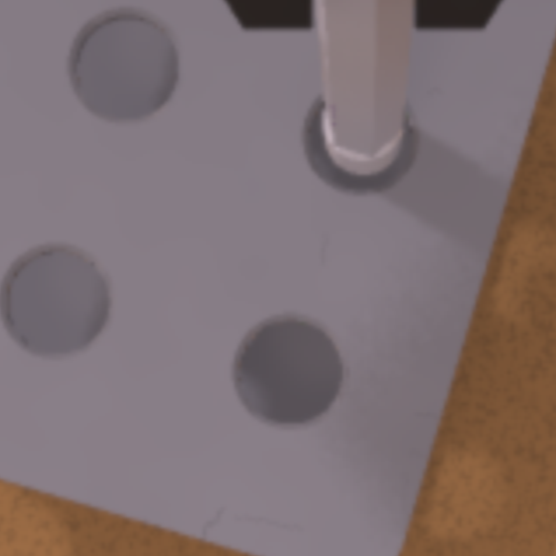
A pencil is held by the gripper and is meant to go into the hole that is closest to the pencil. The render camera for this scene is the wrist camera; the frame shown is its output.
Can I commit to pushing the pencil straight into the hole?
Yes. It's lined up and straight, so slide it straight in.
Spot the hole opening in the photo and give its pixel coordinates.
[361, 136]
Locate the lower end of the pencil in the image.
[363, 137]
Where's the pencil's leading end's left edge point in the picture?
[332, 137]
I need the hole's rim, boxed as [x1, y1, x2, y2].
[309, 84, 412, 188]
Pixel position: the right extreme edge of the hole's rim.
[412, 136]
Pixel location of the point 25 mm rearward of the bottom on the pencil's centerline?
[363, 88]
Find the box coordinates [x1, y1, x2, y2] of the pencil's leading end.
[333, 106, 394, 167]
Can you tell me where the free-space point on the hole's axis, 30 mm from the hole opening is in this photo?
[360, 77]
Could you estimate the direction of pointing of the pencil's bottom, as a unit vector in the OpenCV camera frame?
[0.00, -0.02, 1.00]
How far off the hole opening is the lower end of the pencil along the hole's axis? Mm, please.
Can't tell exactly from nearly end-on: about 0 to 19 mm. A look from the side would settle it.
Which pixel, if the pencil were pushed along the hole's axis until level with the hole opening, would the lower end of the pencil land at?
[363, 140]
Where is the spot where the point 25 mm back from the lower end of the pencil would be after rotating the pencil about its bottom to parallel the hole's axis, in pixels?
[363, 88]
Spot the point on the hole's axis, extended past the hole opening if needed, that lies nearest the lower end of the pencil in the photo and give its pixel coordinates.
[361, 133]
